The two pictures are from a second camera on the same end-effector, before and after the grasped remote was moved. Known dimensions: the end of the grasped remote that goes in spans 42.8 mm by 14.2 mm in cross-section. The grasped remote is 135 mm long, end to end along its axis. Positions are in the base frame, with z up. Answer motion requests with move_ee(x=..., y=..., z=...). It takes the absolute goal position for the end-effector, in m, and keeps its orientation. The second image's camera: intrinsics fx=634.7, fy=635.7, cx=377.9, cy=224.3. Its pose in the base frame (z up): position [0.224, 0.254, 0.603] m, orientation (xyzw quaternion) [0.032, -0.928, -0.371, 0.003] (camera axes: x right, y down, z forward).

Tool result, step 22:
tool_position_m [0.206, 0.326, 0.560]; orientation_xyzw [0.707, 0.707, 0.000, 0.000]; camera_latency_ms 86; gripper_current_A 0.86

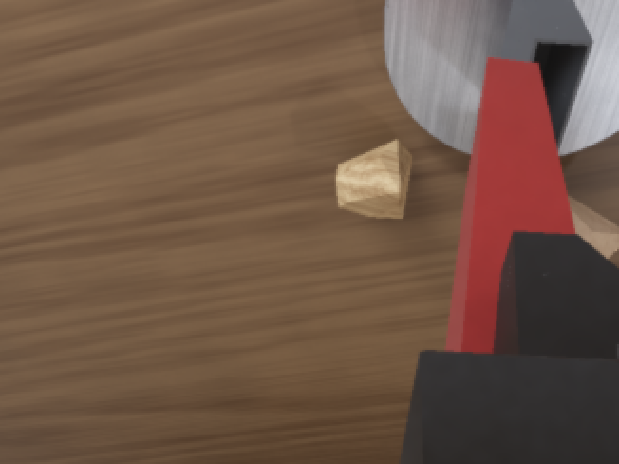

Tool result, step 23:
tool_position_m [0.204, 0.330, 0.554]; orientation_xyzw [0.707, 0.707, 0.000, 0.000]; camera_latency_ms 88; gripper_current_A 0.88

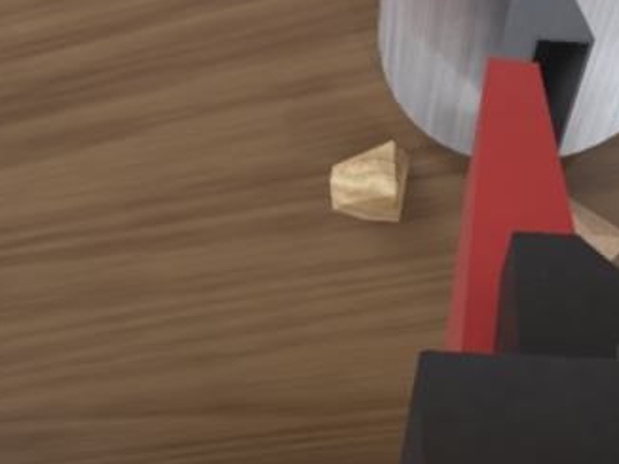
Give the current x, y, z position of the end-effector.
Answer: [0.204, 0.330, 0.554]
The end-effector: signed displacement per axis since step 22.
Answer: [-0.002, 0.004, -0.006]
